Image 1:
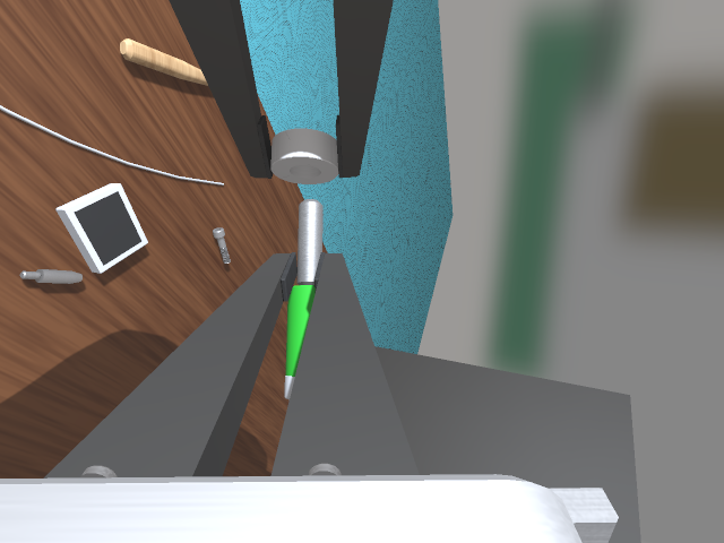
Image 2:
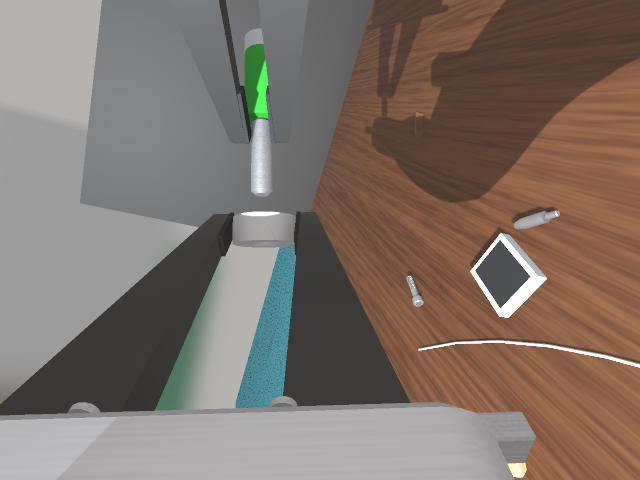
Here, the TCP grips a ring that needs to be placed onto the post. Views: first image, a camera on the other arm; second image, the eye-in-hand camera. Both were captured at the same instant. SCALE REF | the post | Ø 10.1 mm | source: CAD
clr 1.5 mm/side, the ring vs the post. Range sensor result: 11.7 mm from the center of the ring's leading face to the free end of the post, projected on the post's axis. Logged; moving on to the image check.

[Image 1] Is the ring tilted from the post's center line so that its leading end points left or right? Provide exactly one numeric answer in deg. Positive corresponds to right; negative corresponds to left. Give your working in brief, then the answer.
Leading end at (305, 171)
10 mm back along its center line: (305, 149)
If it were straight, that would be at (305, 149)
The difference has a component of 0.0 px right
At about 2.4 px/mm, that's 0.0 / 2.4 = 0.0 mm
Its rear end leans asin(0.0 / 10) = 0° that way
So: 0
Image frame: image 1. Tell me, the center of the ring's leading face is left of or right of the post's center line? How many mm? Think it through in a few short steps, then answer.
Leading end at (305, 171), post at (311, 201)
Gap along the axis ≈ 11.7 mm
Pushed straight on, it lands at (304, 198)
Its miss has a component of 6.4 px left
Scale that way ≈ 2.43 px/mm
Offset = 6.4 / 2.43 = 2.6 mm
So: 2.6 mm left
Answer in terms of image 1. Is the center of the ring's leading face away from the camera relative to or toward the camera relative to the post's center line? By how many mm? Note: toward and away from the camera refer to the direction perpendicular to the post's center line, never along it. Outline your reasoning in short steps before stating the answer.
Image 1: leading end at (305, 171), post at (311, 201)
Image 2: leading end at (265, 217), post at (262, 194)
Let g be the gap along the axis, d the offset away from image 1's camera, and s the offset to the right in image 1
s ≈ -2.6 mm
In image 1 it looks 12.2 mm out along the axis: 0.94 g - 0.33 d = 12.2
In image 2 it looks 10.2 mm out along the axis: 0.97 g + 0.24 d + 0.08 s = 10.2
Solving: g = 11.7 mm, d = -3.8 mm
So: 3.8 mm toward
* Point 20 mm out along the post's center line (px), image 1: (311, 157)
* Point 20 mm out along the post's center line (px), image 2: (261, 237)
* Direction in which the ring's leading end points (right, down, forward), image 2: [-0.02, -0.99, 0.15]
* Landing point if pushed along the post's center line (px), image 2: (265, 192)
